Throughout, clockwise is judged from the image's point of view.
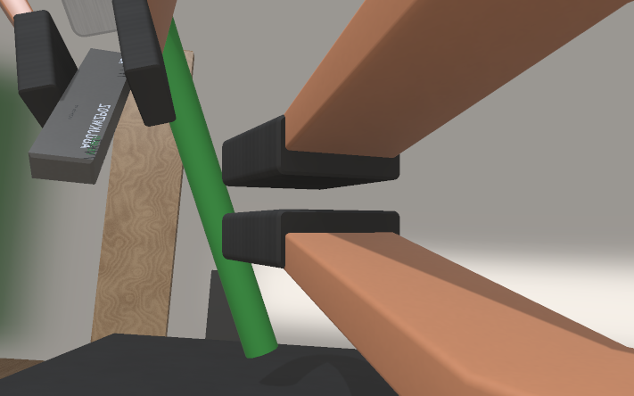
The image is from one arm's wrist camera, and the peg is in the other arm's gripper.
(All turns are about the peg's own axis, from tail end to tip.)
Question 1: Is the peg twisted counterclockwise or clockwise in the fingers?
clockwise
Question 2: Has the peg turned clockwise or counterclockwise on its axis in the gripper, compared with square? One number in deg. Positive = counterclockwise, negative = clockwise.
-16
